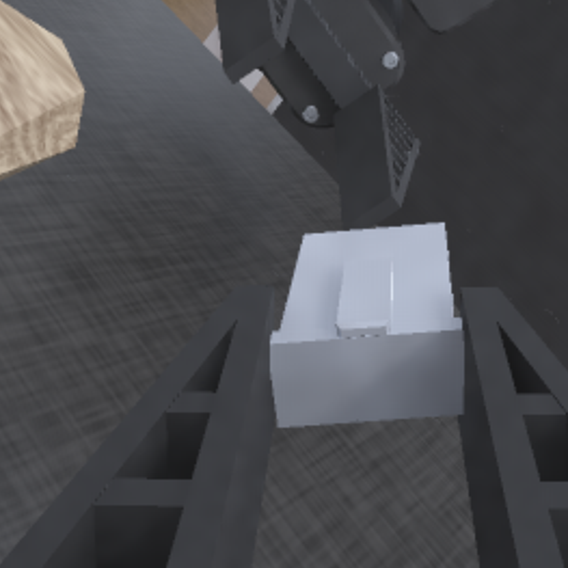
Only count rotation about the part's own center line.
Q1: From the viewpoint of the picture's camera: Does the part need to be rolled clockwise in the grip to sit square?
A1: Yes
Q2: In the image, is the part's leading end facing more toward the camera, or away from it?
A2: Away
